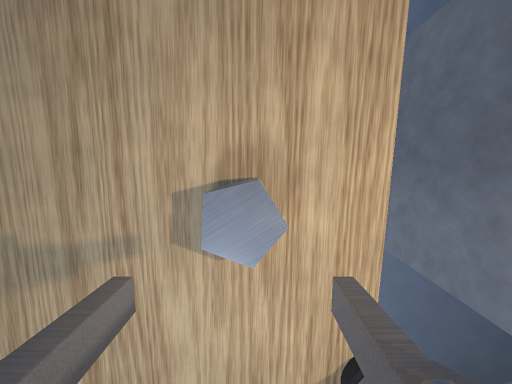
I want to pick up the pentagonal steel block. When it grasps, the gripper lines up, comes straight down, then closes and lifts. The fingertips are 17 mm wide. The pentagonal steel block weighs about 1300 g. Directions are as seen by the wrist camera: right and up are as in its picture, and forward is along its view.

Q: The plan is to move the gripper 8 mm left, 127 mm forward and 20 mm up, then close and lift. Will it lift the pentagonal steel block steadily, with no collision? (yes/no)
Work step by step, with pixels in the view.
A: Open fingertips: [196, 216] and [280, 216]
Their height above the table: 11 mm
Way in: a finger hits the pentagonal steel block at [283, 231].
Answer: no
